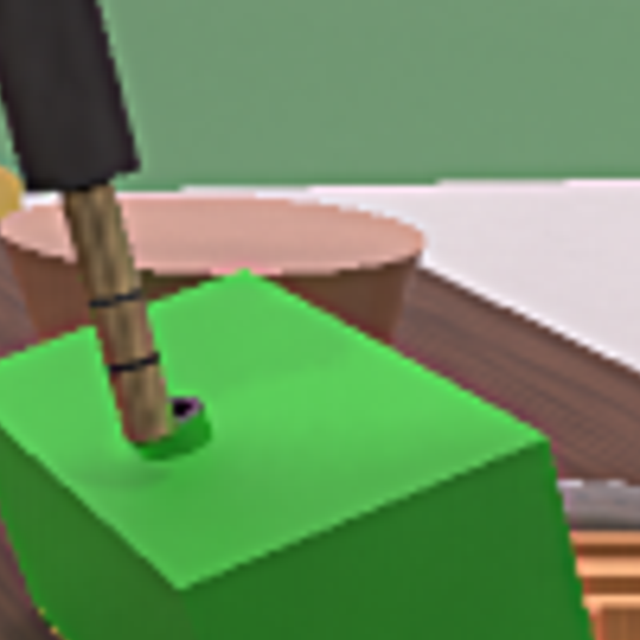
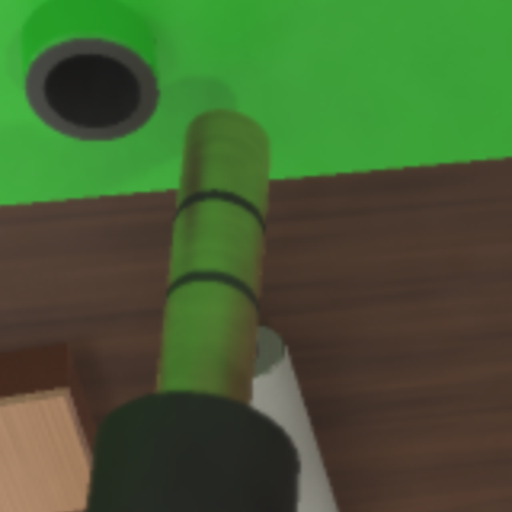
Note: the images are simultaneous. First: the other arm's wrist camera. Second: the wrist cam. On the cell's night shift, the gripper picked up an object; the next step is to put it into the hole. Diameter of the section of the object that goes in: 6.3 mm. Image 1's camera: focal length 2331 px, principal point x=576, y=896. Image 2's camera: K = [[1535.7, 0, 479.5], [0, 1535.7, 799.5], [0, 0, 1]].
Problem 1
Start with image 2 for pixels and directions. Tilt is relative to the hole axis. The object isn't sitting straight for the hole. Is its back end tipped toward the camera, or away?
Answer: Toward

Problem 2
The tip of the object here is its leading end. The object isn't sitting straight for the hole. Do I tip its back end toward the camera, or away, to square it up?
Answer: Away

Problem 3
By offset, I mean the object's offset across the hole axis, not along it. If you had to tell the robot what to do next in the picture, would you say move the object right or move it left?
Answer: I'd say move it left.

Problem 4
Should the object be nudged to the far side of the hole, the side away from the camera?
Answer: No

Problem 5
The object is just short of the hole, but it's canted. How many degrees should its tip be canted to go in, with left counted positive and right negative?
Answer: +9°
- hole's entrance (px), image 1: x=166, y=413
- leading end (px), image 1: x=153, y=442
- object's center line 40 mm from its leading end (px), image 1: x=59, y=89
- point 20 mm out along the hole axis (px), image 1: x=114, y=254
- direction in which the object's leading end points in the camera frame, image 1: [0.19, 0.90, 0.38]
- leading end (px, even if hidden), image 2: x=228, y=136
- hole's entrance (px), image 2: x=92, y=91
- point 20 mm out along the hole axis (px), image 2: x=115, y=323
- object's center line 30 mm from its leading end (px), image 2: x=198, y=459
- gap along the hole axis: 1 mm
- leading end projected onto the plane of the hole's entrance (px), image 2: x=227, y=130
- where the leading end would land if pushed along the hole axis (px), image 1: x=154, y=446
